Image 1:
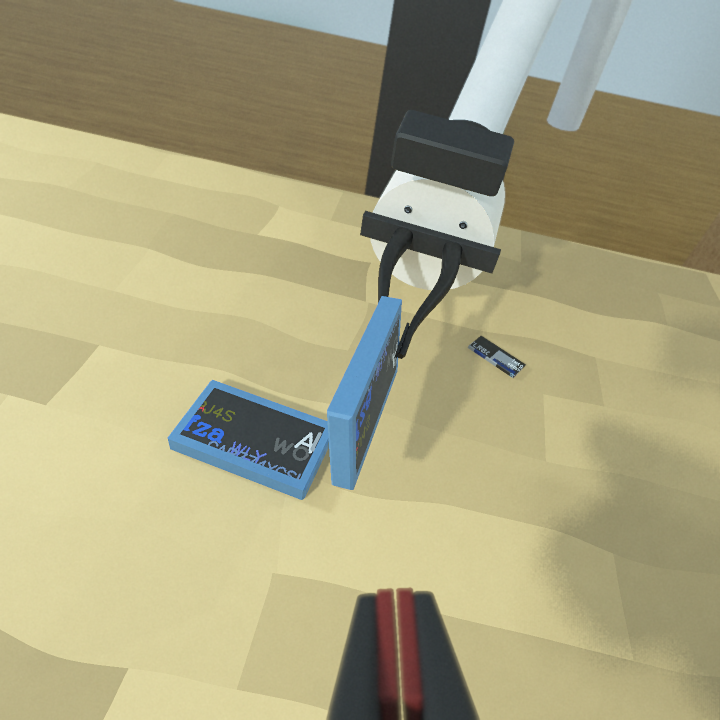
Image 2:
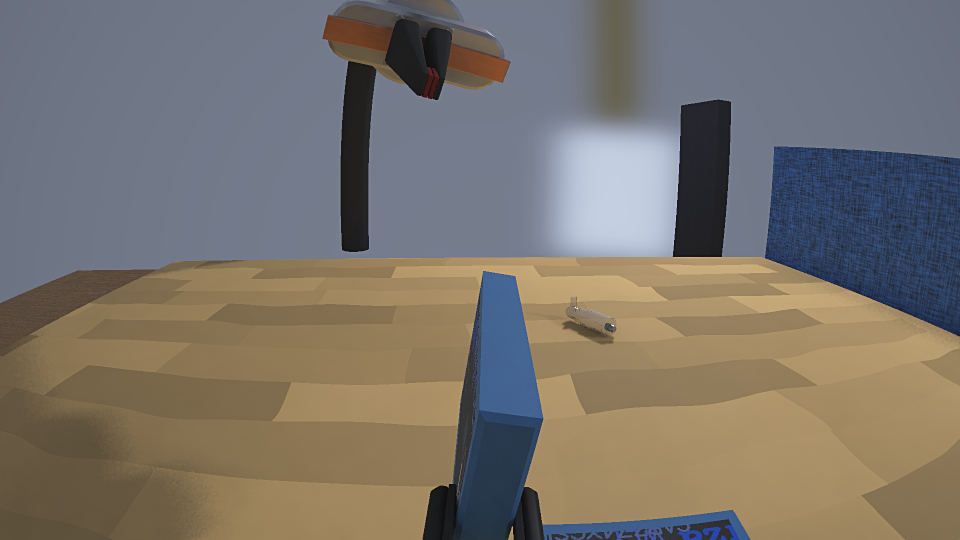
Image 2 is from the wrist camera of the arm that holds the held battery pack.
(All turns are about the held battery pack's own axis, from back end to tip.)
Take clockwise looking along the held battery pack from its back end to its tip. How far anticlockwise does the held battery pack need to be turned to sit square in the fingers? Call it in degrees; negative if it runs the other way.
9
